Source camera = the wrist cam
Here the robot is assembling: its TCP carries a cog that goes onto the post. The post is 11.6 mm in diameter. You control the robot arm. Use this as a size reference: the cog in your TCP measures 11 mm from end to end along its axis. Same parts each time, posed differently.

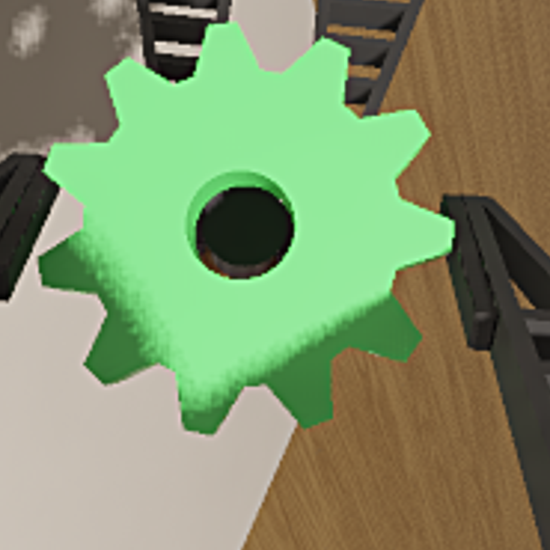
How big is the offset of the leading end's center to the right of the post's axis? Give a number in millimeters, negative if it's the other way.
-0.1
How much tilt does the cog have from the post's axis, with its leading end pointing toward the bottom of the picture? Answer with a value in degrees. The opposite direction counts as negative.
1
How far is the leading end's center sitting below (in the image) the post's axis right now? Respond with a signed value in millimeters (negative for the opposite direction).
2.4
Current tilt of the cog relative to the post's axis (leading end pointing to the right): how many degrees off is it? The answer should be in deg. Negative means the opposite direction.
3
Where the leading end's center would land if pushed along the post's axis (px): (243, 241)
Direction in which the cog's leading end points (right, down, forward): [0.09, 0.13, 0.99]
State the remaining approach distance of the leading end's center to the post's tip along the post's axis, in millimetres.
Hard to tell when looking along the axis: roughly 3 to 18 mm. A side view would help.

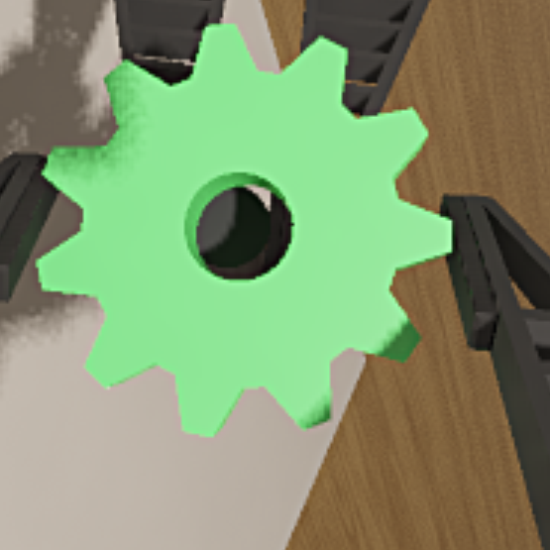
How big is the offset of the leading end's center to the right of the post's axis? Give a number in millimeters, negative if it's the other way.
2.3
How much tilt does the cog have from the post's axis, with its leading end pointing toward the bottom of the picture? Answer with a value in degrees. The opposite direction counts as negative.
-8
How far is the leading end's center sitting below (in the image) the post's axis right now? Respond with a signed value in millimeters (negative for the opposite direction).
3.2
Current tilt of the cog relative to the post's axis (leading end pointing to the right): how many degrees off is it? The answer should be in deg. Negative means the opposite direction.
6
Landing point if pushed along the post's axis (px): (244, 248)
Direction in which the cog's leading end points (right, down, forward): [0.12, 0.12, 0.99]
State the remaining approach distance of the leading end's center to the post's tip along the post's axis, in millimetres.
Hard to tell when looking along the axis: roughly 0 to 14 mm. A side view would help.

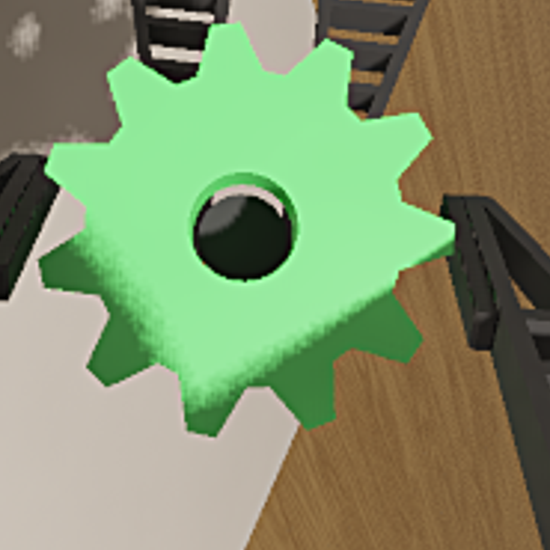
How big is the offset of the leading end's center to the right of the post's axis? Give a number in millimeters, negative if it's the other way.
0.0
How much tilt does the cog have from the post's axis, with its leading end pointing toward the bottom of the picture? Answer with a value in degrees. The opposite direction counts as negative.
0
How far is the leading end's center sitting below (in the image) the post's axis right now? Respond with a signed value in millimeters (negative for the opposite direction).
0.0
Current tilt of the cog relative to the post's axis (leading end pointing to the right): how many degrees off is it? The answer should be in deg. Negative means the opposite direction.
0
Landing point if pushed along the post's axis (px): (242, 238)
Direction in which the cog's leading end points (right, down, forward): [0.04, 0.11, 0.99]
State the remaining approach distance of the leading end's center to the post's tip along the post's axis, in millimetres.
Hard to tell when looking along the axis: roughly 0 to 12 mm. A side view would help.
